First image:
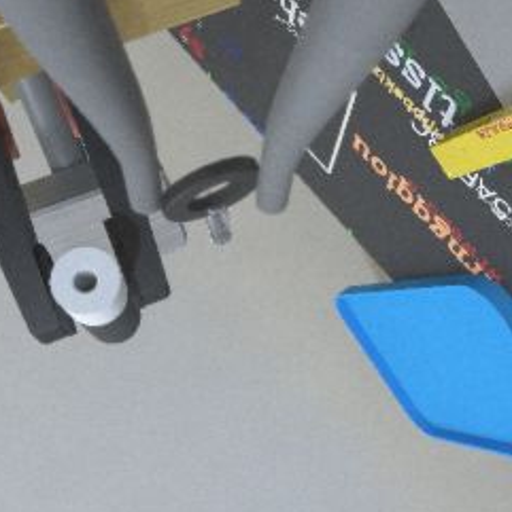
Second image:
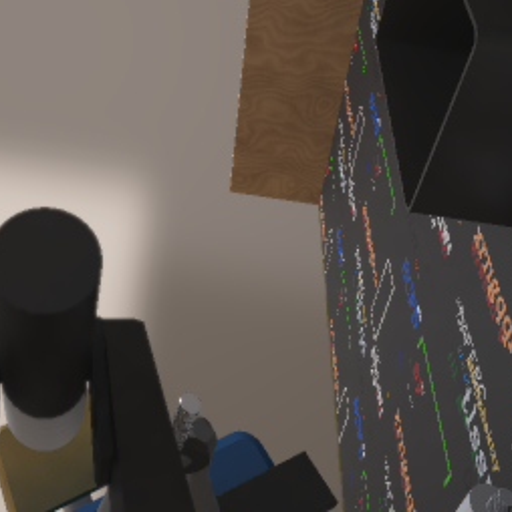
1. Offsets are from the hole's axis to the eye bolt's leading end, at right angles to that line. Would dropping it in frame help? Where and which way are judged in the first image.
Yes
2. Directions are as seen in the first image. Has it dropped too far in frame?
No
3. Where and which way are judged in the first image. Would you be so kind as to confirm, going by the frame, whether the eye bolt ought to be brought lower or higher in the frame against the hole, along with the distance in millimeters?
Lower, 7.0 mm
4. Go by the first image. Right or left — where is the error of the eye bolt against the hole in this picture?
Right
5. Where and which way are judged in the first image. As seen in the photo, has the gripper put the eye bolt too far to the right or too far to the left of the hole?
It has put it too far to the right.
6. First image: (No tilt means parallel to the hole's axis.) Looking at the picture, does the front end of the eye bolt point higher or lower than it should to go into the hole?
lower
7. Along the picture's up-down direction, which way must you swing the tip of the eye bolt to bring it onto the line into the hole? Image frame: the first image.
Upward
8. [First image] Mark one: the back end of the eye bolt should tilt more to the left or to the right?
right
